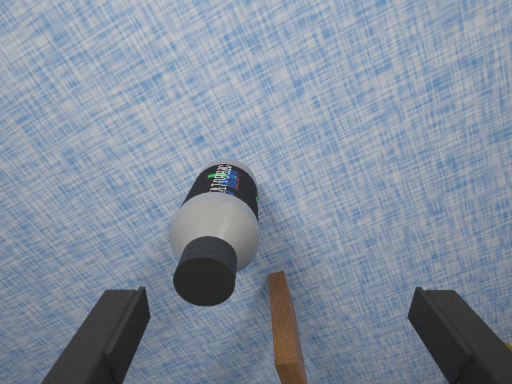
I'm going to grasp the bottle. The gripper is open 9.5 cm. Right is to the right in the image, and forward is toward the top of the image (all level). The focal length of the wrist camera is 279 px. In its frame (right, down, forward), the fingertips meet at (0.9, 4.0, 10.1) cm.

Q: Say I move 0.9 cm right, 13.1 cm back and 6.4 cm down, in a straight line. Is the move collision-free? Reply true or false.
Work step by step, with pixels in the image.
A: Path of the gripper's tip: (280, 301) to (278, 371)
Height above the table: 13.8 cm to 7.3 cm
Nothing is in the way.
Answer: true
